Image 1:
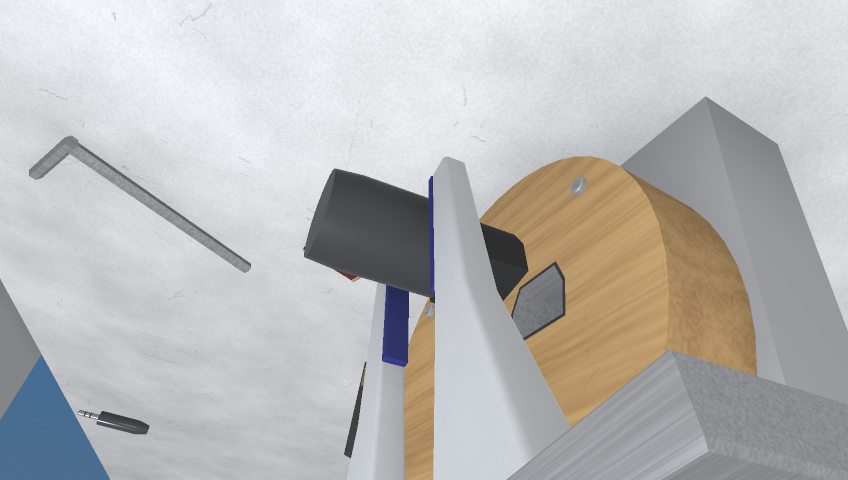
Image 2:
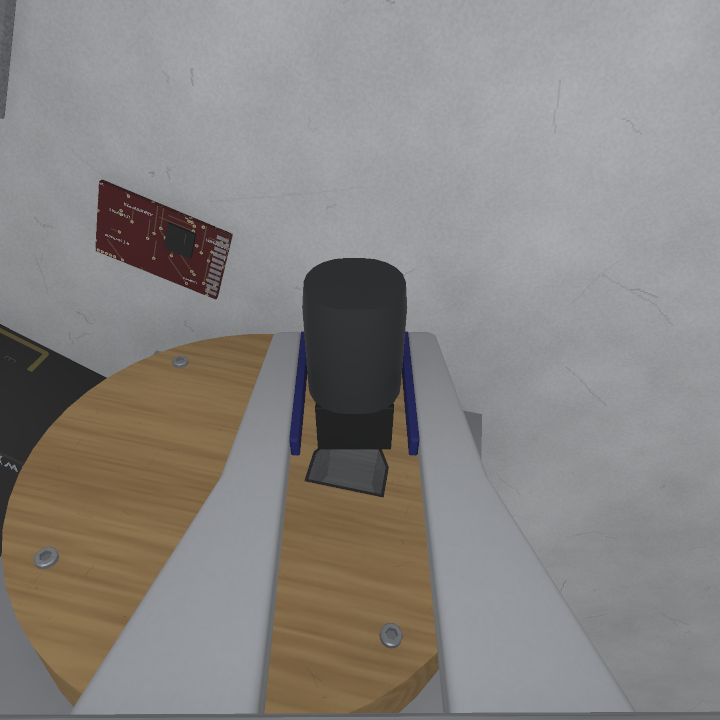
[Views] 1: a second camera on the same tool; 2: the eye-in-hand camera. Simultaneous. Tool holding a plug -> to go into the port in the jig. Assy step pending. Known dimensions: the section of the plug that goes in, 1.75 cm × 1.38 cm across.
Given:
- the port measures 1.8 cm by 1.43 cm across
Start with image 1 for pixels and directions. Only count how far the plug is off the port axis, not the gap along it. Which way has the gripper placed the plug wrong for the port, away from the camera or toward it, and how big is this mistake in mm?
Away from the camera, 3.3 mm.

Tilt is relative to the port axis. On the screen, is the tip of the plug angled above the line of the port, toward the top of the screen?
Yes

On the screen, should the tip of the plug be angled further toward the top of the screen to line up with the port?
No

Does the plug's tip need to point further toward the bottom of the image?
Yes

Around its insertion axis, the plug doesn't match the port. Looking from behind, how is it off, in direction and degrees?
Counter-clockwise by 10°

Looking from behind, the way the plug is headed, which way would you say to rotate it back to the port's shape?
Clockwise.

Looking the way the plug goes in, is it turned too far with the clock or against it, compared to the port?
Against it

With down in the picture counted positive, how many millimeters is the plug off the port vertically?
-3.1 mm

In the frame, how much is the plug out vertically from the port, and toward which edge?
3.1 mm, toward the top edge
